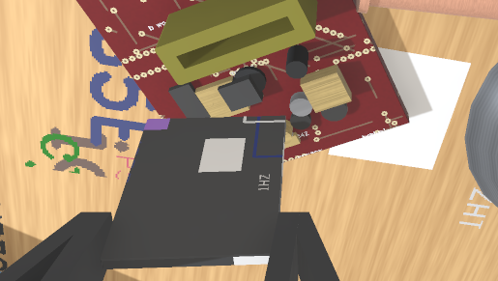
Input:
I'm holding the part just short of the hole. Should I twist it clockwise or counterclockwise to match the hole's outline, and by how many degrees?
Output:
Counterclockwise, 21.9 degrees.

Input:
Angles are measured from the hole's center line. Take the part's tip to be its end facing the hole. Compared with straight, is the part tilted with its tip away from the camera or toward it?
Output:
It's tilted with its tip away from the camera.

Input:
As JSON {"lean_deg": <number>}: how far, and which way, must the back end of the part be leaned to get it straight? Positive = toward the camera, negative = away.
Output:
{"lean_deg": -1.7}

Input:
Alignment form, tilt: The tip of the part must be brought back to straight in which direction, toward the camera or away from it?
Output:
The tip must be brought back 1.7° toward the camera.
